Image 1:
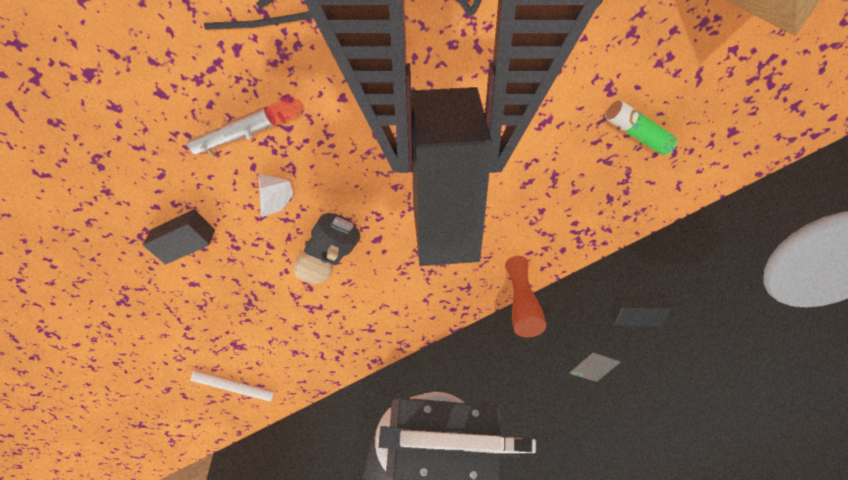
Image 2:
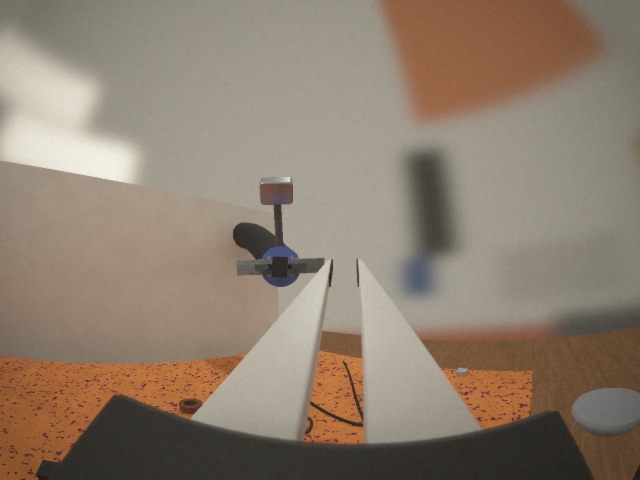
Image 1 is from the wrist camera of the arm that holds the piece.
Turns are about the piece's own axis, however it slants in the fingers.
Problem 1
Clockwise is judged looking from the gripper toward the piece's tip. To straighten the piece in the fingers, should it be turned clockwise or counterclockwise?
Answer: Clockwise
